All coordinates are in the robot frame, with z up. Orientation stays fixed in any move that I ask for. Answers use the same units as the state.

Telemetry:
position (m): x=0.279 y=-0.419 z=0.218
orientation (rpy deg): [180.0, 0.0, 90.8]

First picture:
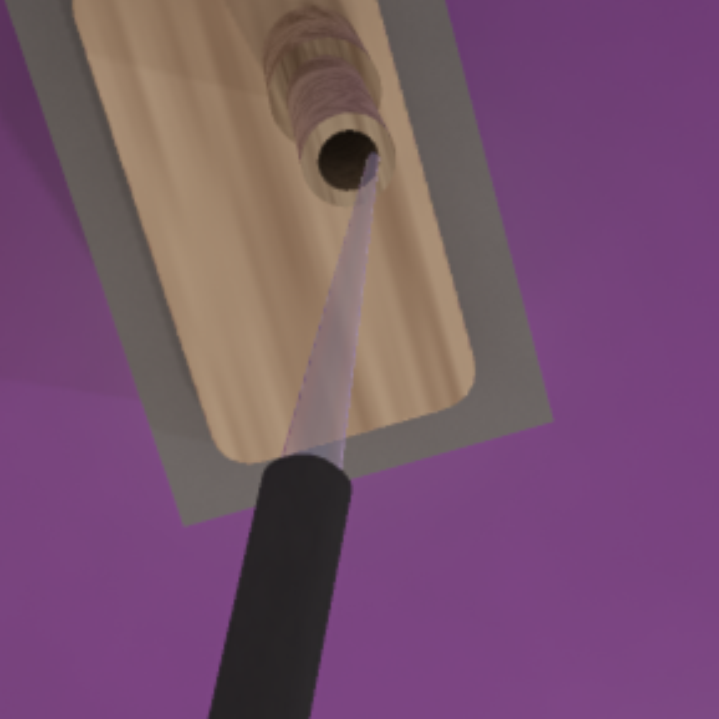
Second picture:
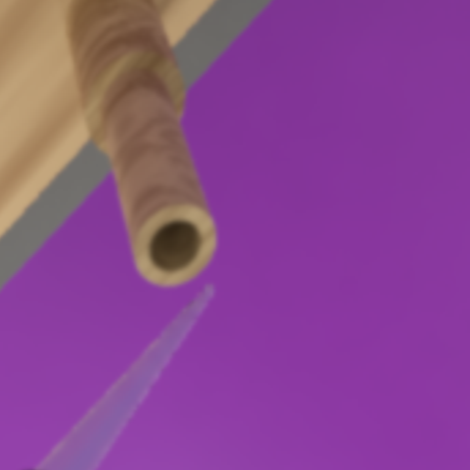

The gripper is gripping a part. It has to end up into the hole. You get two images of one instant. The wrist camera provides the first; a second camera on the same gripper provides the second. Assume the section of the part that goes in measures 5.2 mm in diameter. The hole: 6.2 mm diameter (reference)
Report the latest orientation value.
[180.0, 0.0, 90.8]
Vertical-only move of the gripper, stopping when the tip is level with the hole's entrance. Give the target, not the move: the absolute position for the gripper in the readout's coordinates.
x=0.279 y=-0.419 z=0.208
